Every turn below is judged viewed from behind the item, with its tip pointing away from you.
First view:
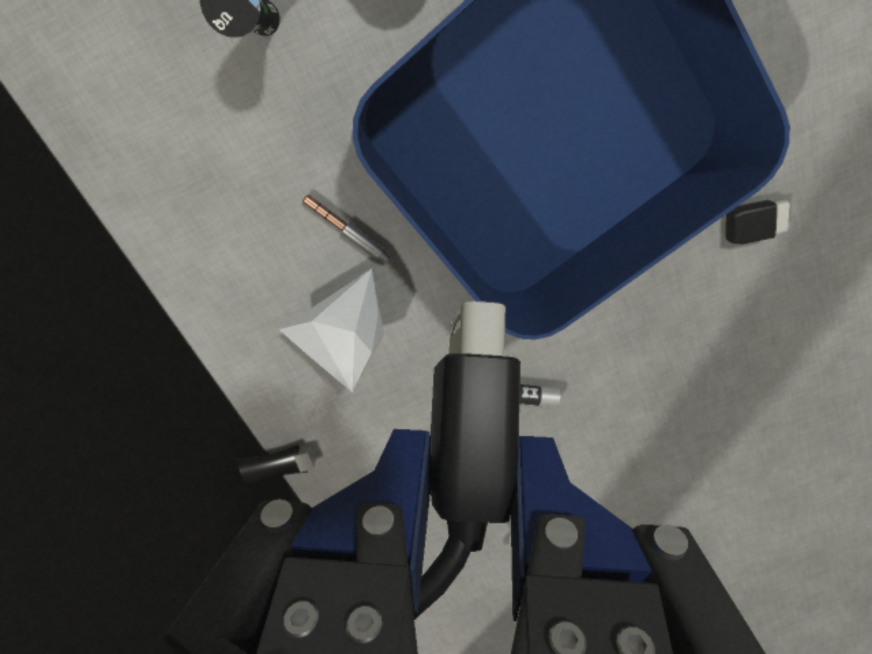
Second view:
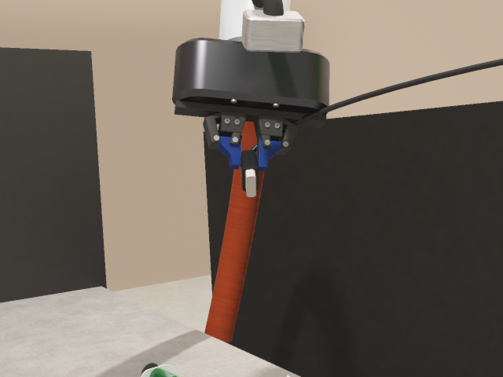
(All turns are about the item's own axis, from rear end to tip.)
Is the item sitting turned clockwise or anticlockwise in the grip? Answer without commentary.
Clockwise
